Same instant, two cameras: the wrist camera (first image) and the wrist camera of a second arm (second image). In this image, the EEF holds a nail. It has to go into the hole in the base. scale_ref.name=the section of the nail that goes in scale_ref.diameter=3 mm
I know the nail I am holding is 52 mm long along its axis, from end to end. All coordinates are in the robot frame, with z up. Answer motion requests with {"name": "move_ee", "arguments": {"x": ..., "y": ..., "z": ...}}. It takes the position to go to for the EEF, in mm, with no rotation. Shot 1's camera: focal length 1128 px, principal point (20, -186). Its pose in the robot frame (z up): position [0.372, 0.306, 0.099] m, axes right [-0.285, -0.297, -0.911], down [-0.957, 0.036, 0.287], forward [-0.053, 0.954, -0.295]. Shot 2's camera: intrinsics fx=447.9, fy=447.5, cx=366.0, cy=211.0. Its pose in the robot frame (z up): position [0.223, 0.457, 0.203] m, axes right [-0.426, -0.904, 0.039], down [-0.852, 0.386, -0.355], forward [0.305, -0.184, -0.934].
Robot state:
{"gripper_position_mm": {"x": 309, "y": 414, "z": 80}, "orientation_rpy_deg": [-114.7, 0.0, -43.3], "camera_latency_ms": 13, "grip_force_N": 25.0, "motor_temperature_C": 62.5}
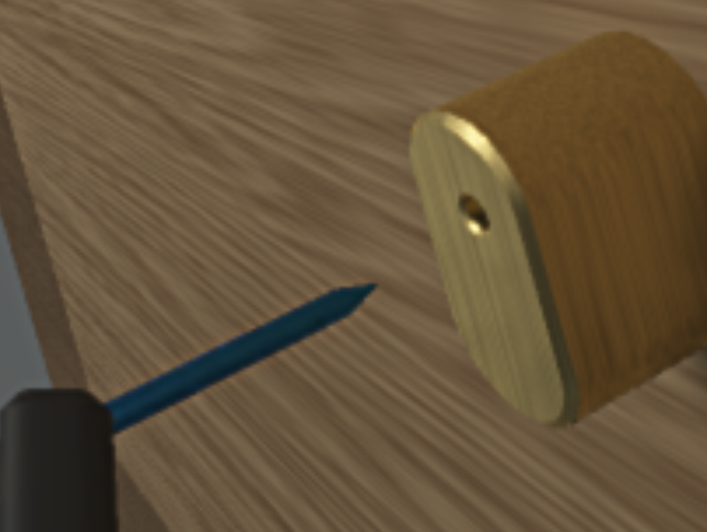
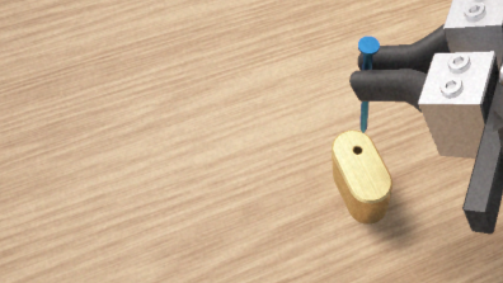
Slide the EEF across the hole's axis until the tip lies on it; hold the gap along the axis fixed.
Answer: {"name": "move_ee", "arguments": {"x": 310, "y": 416, "z": 80}}
